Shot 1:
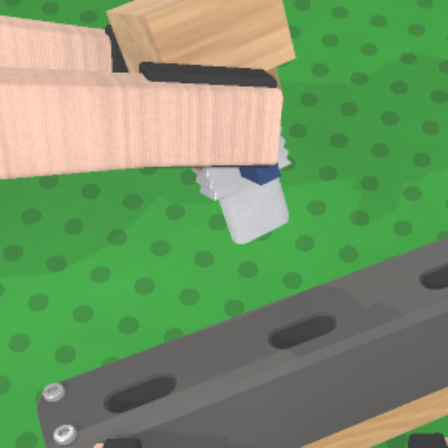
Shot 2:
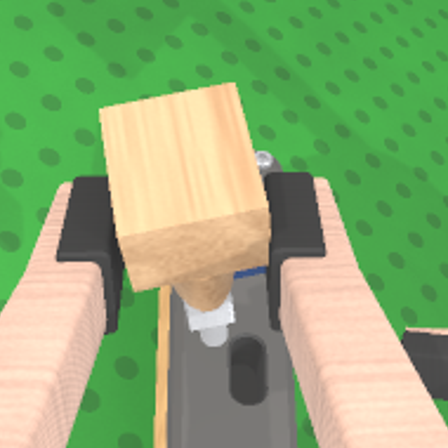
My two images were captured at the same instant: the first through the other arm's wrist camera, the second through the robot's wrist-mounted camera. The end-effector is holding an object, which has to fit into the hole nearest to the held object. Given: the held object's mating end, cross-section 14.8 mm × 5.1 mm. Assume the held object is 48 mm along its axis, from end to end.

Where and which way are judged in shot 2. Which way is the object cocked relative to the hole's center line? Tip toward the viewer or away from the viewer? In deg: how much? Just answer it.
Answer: 5 degrees away

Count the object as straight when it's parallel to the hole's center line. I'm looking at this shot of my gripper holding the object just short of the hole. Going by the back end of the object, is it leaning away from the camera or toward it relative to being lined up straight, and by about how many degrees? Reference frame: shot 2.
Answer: Toward the camera, 5°

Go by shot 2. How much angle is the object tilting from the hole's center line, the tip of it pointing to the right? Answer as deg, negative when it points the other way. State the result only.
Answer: 10

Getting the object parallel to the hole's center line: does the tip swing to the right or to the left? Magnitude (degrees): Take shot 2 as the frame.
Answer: 10 degrees left

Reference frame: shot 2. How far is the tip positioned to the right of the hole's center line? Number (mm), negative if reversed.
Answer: -9.7

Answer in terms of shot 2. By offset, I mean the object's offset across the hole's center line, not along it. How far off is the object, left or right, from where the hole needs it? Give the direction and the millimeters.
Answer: 9.7 mm left

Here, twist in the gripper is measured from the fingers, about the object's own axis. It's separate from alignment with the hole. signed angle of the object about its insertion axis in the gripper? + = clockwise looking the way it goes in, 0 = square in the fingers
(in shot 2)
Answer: -10°

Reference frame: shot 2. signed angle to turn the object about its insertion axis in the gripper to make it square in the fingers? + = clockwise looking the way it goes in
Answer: +10°

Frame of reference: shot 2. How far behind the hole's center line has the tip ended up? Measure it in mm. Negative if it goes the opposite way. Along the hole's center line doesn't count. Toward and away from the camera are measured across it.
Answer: -4.3

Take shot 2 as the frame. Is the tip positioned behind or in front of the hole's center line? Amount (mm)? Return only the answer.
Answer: 4.3 mm in front

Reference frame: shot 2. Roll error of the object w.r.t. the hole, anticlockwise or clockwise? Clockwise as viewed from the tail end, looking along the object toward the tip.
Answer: Anticlockwise

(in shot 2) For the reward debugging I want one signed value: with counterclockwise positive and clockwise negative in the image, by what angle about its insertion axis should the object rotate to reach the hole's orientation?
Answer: -10°

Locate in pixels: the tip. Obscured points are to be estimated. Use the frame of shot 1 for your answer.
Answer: (261, 230)

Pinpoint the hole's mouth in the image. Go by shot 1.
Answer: (302, 330)

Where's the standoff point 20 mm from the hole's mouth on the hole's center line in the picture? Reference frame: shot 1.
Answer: (290, 263)

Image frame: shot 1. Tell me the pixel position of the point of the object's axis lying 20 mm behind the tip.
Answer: (234, 142)

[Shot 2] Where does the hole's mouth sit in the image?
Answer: (247, 368)

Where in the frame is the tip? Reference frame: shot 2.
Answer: (210, 315)

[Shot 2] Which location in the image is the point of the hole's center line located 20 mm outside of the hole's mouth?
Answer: (260, 317)

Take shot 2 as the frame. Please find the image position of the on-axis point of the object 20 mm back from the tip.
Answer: (198, 257)

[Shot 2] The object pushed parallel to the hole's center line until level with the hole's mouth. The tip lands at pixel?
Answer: (199, 376)

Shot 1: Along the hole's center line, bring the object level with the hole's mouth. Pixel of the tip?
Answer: (278, 309)

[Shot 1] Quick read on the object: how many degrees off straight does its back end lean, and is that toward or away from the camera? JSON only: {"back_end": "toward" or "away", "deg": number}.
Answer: {"back_end": "away", "deg": 10}

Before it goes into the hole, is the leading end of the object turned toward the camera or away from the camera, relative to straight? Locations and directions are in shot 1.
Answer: toward
